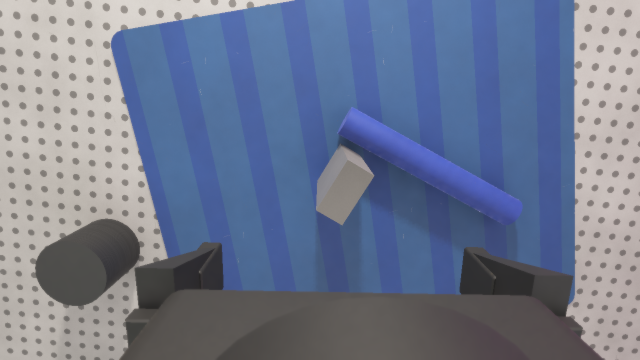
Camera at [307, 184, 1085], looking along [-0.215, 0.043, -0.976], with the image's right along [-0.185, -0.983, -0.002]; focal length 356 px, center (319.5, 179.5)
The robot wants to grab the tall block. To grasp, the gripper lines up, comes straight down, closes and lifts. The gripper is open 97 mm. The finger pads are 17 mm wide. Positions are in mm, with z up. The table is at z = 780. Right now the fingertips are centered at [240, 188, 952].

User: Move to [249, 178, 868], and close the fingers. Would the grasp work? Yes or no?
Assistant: No
